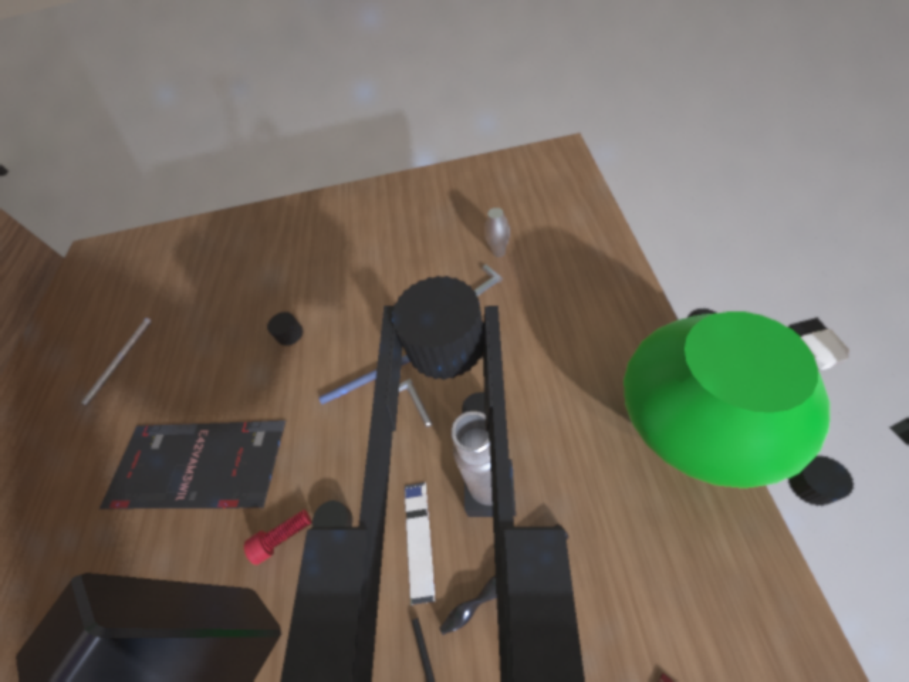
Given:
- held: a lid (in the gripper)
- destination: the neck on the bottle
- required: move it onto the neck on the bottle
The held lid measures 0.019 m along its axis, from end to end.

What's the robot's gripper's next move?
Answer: It's lined up and straight, so push it straight on.
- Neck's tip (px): (472, 430)
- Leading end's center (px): (445, 344)
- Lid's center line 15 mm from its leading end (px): (437, 317)
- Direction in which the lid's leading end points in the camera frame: [0.15, 0.54, 0.83]
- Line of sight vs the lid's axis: 34°
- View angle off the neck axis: 22°
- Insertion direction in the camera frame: [0.15, 0.54, 0.83]
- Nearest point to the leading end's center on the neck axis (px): (445, 344)
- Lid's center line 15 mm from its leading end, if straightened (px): (437, 317)
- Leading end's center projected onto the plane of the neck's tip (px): (472, 431)
